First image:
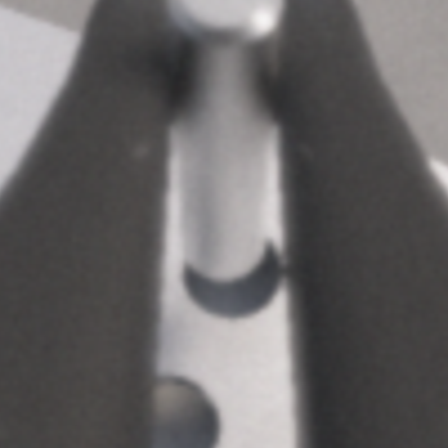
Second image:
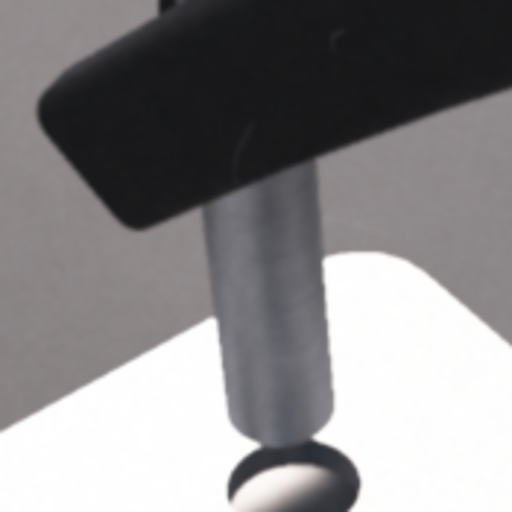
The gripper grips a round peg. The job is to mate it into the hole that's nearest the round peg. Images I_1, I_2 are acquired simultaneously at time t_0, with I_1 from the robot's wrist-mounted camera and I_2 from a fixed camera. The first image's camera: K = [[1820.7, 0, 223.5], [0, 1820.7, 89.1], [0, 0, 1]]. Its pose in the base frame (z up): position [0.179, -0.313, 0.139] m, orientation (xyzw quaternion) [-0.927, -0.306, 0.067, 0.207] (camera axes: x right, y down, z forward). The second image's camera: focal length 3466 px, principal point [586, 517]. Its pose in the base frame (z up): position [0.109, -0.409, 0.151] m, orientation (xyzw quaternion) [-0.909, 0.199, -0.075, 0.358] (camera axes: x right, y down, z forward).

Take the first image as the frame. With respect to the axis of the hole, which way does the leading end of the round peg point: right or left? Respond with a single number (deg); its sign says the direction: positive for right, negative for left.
0.0
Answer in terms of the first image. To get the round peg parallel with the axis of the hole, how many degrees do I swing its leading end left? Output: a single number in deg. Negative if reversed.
0.0
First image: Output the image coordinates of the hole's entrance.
[232, 270]
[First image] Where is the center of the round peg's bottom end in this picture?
[223, 243]
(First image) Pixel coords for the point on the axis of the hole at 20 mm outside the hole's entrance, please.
[234, 173]
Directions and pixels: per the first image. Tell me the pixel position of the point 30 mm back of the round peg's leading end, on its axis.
[224, 71]
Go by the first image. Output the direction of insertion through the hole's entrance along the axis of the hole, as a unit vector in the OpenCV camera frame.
[0.00, 0.42, 0.91]
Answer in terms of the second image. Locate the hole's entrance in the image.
[293, 486]
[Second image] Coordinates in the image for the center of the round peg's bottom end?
[281, 416]
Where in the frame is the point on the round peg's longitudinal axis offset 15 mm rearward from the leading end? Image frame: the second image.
[262, 222]
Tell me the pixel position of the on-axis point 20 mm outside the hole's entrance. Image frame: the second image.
[269, 236]
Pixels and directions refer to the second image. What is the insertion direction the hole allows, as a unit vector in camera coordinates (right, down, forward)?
[0.01, 0.68, 0.73]
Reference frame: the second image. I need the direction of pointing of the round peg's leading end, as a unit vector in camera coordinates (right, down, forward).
[0.01, 0.68, 0.73]
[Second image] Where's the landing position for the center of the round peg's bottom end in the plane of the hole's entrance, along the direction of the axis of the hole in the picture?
[289, 496]
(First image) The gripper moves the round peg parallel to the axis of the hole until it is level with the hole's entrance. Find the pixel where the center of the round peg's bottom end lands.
[222, 272]
